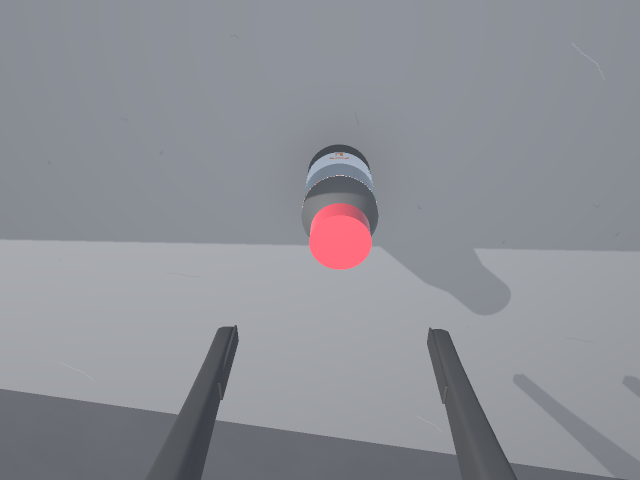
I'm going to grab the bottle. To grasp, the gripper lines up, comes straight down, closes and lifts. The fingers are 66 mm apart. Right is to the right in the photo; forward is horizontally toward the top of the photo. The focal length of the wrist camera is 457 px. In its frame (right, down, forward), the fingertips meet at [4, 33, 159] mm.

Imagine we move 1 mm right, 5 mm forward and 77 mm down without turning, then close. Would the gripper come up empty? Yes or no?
No

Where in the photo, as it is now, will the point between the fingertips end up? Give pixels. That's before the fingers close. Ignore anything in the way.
[334, 221]

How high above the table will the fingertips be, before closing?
65 mm
